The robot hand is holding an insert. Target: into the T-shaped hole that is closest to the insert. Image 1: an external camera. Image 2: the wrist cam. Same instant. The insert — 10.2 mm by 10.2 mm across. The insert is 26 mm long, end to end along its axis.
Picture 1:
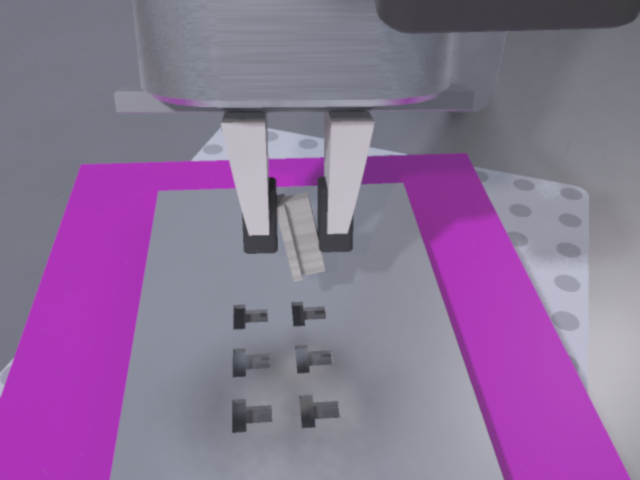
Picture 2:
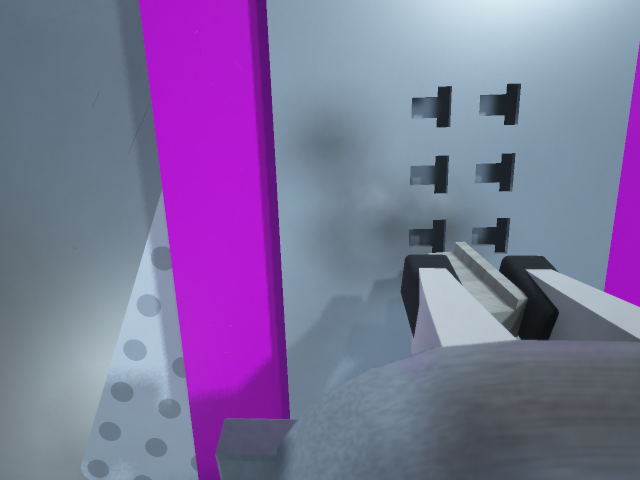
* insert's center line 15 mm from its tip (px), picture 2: (474, 291)
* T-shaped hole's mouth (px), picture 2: (427, 237)
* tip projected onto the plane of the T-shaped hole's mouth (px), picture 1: (308, 309)
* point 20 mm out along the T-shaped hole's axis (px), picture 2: (446, 255)
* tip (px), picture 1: (309, 270)
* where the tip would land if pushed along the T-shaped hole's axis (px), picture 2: (427, 243)
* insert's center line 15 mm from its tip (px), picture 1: (299, 229)
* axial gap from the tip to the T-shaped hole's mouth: 17.5 mm
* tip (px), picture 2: (443, 259)
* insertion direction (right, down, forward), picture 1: [-0.02, 0.78, 0.63]
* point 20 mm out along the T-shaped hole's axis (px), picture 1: (310, 268)
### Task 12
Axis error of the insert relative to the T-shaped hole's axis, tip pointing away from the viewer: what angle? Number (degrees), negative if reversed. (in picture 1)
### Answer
-13
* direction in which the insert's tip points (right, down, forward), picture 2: [-0.18, -0.44, 0.88]
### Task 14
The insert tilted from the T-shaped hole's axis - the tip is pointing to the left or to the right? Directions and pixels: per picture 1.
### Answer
right
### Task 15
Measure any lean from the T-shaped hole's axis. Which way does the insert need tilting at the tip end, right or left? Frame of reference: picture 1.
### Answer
Left
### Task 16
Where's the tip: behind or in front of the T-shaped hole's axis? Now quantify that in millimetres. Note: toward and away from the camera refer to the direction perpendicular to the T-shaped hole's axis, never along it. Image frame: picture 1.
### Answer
1.8 mm behind
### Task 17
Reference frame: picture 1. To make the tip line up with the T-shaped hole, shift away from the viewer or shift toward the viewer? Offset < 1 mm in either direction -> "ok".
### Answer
toward
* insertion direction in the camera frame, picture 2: [0.03, -0.22, 0.97]
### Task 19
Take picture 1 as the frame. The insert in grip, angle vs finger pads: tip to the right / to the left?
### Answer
right
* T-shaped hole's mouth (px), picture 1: (309, 313)
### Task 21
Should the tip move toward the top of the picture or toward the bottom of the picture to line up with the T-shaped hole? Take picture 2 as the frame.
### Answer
up
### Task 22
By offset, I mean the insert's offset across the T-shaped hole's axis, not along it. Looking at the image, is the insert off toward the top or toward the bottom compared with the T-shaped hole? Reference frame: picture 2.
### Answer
It's off toward the bottom of the image.
